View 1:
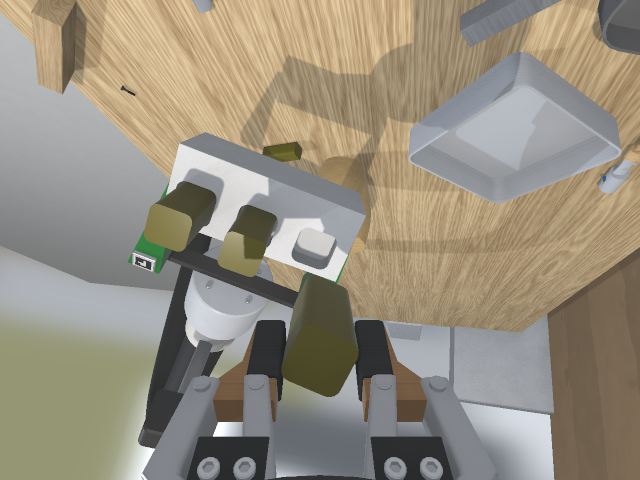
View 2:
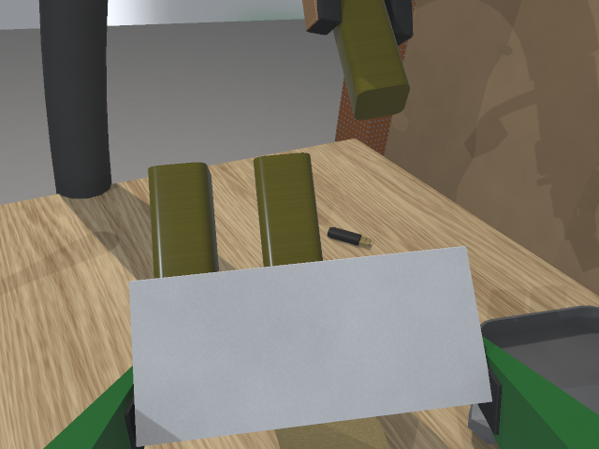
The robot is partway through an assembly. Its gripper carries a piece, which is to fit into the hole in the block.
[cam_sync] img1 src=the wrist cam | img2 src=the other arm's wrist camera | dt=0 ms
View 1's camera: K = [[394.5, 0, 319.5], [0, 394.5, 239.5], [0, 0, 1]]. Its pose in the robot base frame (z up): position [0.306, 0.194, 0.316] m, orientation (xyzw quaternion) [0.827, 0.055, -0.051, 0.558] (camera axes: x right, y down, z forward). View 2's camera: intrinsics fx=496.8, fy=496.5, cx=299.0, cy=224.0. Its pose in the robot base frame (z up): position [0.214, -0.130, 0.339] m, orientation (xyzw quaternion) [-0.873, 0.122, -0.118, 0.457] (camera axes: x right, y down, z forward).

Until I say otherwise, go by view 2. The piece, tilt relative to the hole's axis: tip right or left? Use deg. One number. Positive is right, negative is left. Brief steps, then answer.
Tip at x=381, y=103
30 mm back along its center line: x=363, y=38
If it were straight, that would be at x=370, y=30
The difference has a component of 7.7 px left
At about 2.64 px/mm, that's 7.7 / 2.64 = 2.9 mm
Its rear end leans asin(2.9 / 30) = 6° that way, so its tip points right
Answer: +6
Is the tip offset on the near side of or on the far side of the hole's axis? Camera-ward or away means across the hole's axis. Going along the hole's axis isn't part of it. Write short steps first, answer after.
View 2: tip at x=381, y=103, hole at x=394, y=258
View 1: tip at x=321, y=301, hole at x=314, y=248
Let g be the gap along the axis, d the offset away from view 2's camera, and s the offset to the right in view 2
s ≈ 3.4 mm
In view 2 it looks 57.5 mm out along the axis: 0.99 g - 0.1 d = 57.5
In view 1 it looks 22.0 mm out along the axis: 0.4 g - 0.78 d + 0.49 s = 22.0
Solving: g = 58.5 mm, d = 3.9 mm
Answer: far side
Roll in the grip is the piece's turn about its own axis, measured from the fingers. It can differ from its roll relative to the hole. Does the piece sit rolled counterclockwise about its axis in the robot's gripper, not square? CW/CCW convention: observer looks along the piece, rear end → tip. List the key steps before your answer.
Across its tip, its midline runs from x=355, y=107 to x=407, y=98
Square in the fingers, that would run from x=358, y=100 to x=402, y=105
So it's rolled about 25° clockwise
Answer: no
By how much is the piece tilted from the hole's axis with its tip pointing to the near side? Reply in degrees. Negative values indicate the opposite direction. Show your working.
Tip at x=381, y=103
30 mm back along its center line: x=363, y=38
If it were straight, that would be at x=370, y=30
The difference has a component of 5.8 px to the far side
At about 1.39 px/mm, that's 5.8 / 1.39 = 4.2 mm
Its rear end leans asin(4.2 / 30) = 8° that way, so its tip points to the near side
Answer: +8
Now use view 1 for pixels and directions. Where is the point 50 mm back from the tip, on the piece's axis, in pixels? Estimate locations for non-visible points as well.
x=319, y=360
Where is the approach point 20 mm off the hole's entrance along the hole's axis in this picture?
x=312, y=264
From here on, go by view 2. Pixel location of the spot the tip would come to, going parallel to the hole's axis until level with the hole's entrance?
x=405, y=257
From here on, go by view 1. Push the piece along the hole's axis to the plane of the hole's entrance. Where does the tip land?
x=322, y=247
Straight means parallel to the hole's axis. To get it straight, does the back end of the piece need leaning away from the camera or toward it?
Away from the camera
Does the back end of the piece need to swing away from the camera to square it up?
Yes
